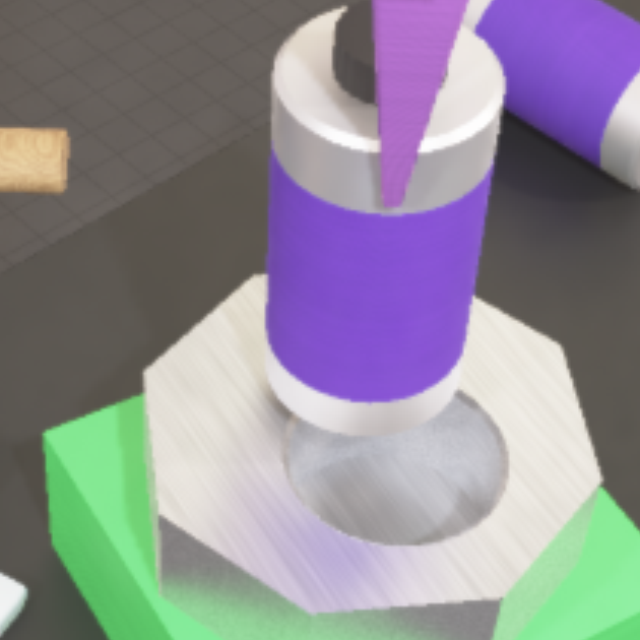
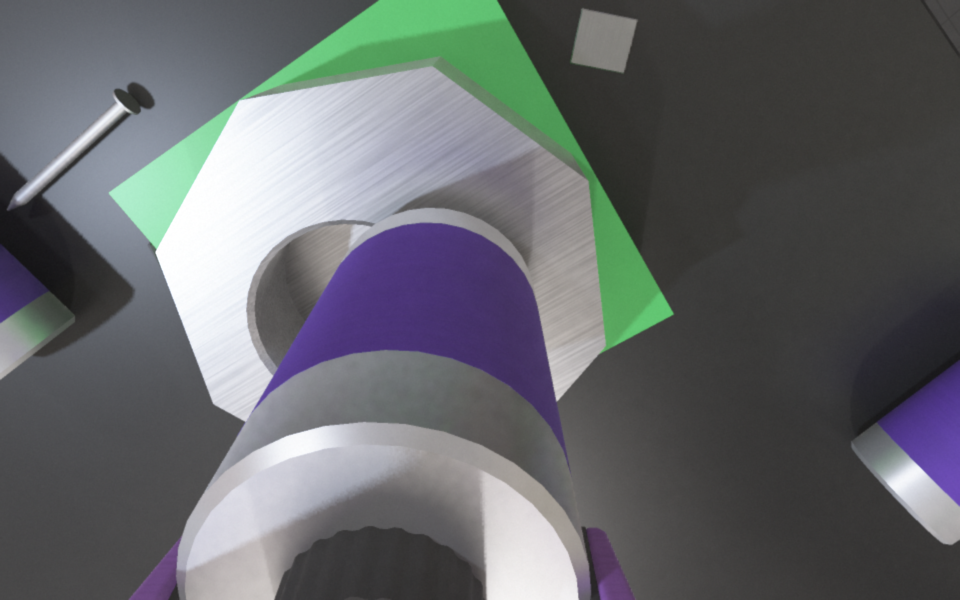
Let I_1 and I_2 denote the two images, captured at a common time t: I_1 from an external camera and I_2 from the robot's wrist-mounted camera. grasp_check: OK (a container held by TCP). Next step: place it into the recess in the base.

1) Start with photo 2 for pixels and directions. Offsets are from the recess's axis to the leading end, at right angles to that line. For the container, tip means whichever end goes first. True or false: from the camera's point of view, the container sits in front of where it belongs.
True
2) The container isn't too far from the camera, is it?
No, it isn't.
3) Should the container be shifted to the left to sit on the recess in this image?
Yes
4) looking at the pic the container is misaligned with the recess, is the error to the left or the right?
to the right
